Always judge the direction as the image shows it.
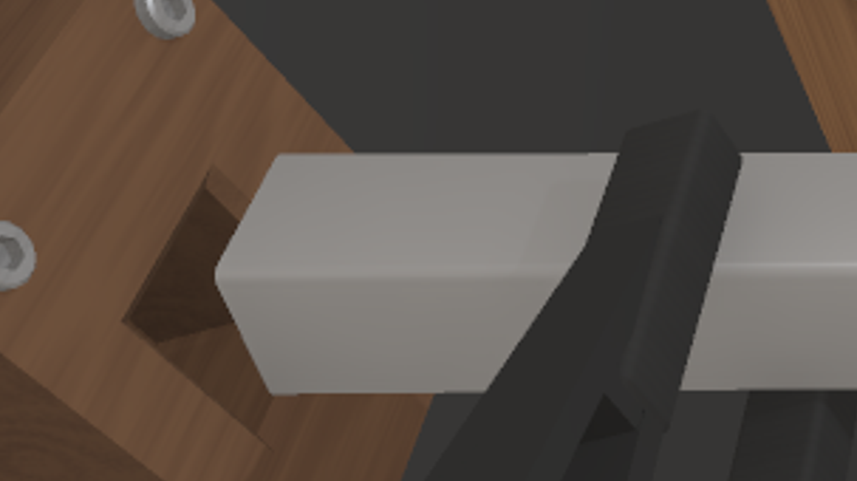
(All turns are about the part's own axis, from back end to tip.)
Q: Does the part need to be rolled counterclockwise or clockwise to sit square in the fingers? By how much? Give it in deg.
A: clockwise, 0.4°
